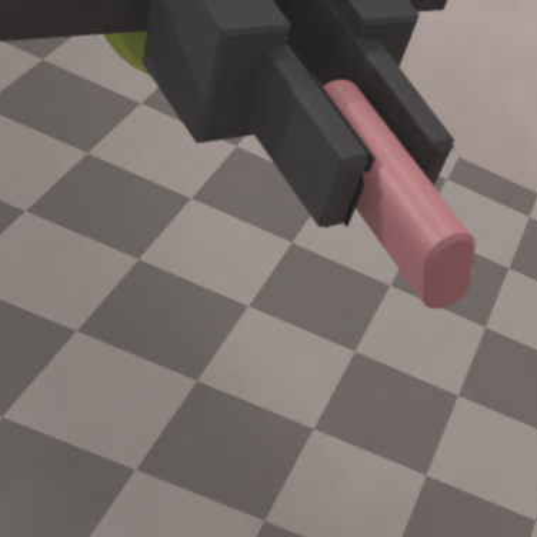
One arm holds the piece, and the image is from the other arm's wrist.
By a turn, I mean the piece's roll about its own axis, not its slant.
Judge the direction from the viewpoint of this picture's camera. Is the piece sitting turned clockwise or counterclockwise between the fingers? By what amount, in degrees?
Counterclockwise, 14 deg
